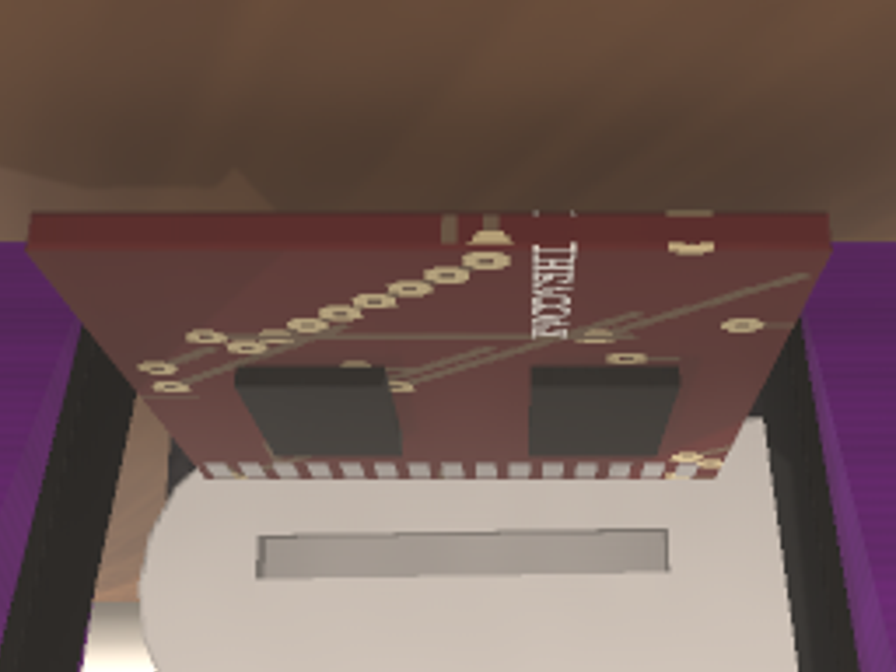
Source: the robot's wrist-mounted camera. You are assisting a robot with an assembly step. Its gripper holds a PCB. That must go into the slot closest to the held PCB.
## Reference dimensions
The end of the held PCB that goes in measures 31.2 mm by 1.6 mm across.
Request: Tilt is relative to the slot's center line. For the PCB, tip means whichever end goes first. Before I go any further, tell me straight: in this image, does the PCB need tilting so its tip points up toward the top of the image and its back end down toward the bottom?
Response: Yes
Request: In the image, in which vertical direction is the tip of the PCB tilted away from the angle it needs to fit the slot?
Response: Down
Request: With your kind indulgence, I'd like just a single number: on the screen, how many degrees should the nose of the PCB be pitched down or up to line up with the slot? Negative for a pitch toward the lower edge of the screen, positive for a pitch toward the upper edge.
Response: +7°
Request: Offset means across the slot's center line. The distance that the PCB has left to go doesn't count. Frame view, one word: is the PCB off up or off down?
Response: up
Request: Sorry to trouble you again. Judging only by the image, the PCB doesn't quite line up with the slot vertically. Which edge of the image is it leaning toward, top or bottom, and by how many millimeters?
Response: Top, 3 mm
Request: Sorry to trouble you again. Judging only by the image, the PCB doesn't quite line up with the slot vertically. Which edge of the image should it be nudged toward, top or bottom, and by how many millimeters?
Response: Bottom, 3 mm
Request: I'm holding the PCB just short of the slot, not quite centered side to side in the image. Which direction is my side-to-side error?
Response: Rightward.
